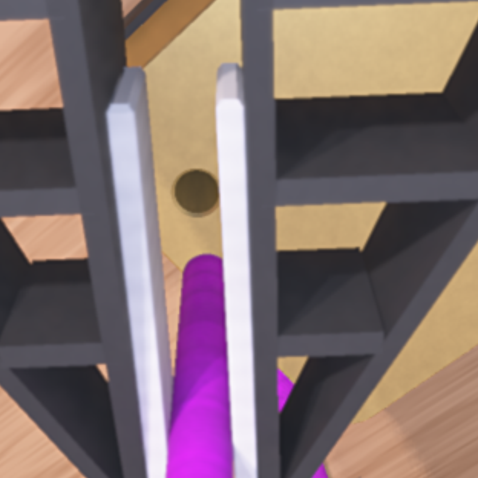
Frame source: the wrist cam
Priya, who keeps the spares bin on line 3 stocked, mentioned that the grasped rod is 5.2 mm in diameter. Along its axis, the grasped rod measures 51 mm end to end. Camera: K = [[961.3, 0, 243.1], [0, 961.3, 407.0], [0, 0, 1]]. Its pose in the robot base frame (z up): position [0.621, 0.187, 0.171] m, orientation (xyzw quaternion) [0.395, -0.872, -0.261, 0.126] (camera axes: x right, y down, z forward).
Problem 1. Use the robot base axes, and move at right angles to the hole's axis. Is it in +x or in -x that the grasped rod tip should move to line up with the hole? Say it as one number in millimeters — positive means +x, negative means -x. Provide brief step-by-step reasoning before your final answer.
Move right ≈ -1.7 mm, along [-0.71, -0.70, 0.00]
Move away from the camera ≈ 2.5 mm, along [-0.70, 0.71, 0.00]
x: -1.7 × -0.71 + 2.5 × -0.7 = -0.5 mm
So: -0.5

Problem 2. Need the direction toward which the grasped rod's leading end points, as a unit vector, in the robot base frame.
[0.00, 0.00, -1.00]

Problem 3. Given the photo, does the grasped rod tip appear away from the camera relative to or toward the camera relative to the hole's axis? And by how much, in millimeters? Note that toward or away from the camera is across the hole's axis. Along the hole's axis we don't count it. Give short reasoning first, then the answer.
Leading end at [207, 273], hole at [196, 193]
Gap along the axis ≈ 29.3 mm
Pushed straight in, it lands at [210, 176]
Its miss has a component of 17.9 px toward the camera
Scale that way ≈ 7.26 px/mm
Offset = 17.9 / 7.26 = 2.5 mm
So: 2.5 mm toward

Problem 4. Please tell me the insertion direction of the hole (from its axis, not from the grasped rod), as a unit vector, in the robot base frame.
[0.00, 0.00, -1.00]

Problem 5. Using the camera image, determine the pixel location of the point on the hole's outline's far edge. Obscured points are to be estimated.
[195, 214]

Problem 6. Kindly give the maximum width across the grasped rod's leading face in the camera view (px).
38

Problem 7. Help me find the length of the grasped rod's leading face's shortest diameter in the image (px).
34

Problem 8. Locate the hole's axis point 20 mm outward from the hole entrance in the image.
[192, 257]

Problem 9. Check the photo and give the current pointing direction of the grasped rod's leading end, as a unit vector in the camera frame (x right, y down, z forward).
[-0.01, -0.55, 0.83]

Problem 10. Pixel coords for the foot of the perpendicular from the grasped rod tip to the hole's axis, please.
[189, 293]

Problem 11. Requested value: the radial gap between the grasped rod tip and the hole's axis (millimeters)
3.0
